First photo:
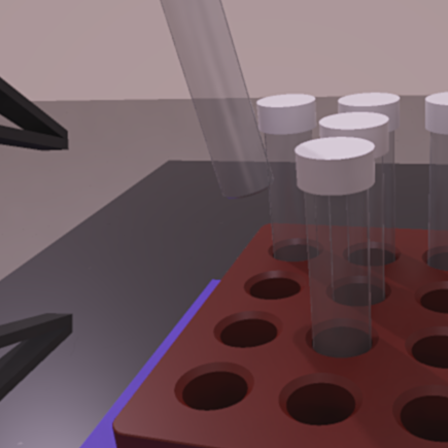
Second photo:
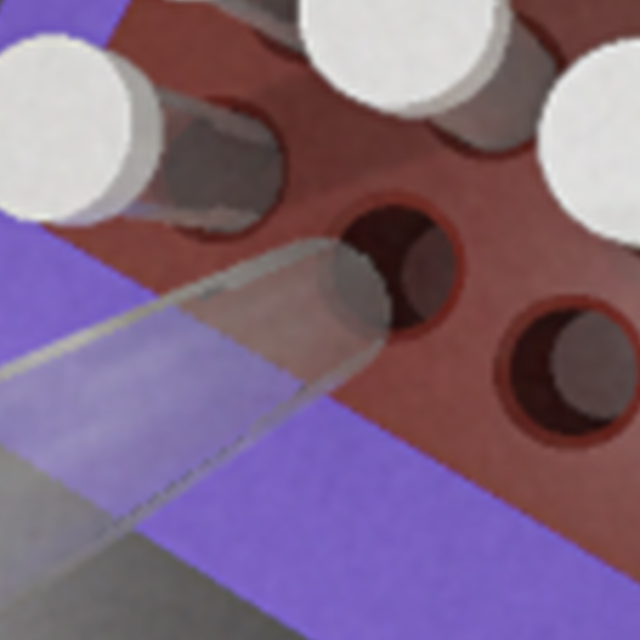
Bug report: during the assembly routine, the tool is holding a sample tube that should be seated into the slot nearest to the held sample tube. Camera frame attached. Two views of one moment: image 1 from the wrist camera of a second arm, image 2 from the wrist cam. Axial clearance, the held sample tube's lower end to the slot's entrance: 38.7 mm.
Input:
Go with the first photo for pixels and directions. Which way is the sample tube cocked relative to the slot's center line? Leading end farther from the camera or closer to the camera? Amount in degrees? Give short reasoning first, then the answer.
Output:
If it were straight, the sample tube would be seen about 71° from end-on
It's seen about 74° from end-on
Its back end leans 74 - 71 = 3° farther from the camera, so its leading end points closer to the camera
Answer: 3 degrees closer

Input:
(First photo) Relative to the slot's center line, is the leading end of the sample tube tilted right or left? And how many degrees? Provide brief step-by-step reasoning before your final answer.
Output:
Leading end at (248, 189)
50 mm back along its center line: (204, 45)
If it were straight, that would be at (235, 40)
The difference has a component of 30.9 px left
At about 3.13 px/mm, that's 30.9 / 3.13 = 9.9 mm
Its back end leans asin(9.9 / 50) = 11° that way, so its leading end points right
Answer: 11 degrees right
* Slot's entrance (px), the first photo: (274, 284)
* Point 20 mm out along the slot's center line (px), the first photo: (270, 235)
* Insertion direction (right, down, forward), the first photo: [0.07, 0.92, 0.38]
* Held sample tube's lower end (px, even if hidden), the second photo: (323, 308)
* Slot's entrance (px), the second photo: (390, 267)
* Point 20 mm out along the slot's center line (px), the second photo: (356, 262)
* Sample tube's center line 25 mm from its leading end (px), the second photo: (248, 349)
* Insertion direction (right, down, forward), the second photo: [0.22, -0.15, 0.96]
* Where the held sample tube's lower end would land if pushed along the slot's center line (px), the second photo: (393, 310)
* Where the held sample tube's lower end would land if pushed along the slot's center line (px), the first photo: (258, 288)
